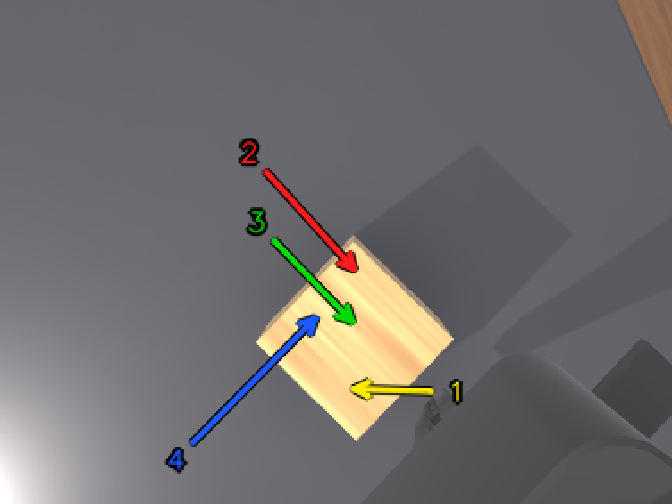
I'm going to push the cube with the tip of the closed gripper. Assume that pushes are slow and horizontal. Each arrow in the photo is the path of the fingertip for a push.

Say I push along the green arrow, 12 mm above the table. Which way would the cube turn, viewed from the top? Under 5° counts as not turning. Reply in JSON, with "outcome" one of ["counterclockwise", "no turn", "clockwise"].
{"outcome": "no turn"}
